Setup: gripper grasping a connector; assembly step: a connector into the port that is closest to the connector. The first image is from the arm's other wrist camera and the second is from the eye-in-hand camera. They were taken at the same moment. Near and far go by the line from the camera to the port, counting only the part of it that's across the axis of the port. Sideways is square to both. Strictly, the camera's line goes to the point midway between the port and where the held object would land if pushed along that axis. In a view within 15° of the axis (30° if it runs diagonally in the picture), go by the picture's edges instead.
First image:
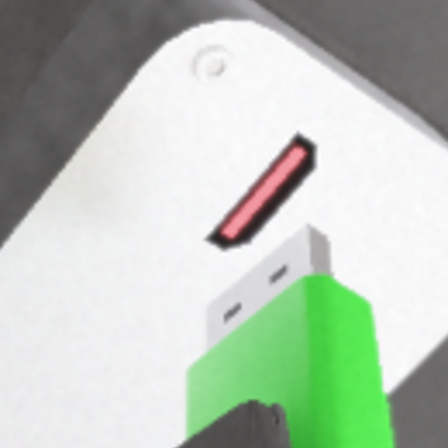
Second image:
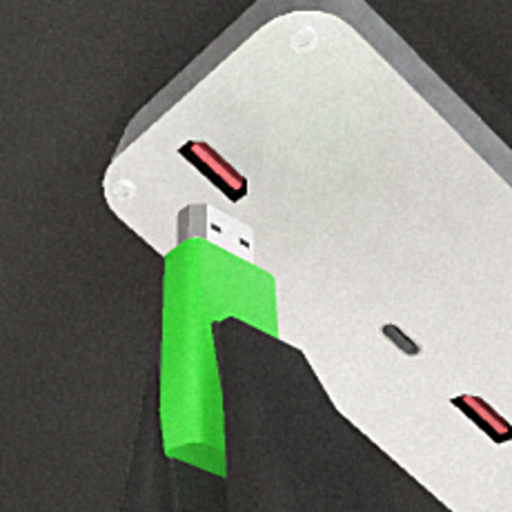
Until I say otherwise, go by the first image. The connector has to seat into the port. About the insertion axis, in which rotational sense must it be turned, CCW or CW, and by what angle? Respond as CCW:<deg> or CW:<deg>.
CW:3
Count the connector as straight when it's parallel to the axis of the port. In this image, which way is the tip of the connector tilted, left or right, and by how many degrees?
Right, 20 degrees
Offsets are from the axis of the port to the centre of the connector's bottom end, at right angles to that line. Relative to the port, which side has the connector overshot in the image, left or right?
Left
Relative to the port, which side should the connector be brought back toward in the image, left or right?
Right
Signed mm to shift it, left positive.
-4.1 mm
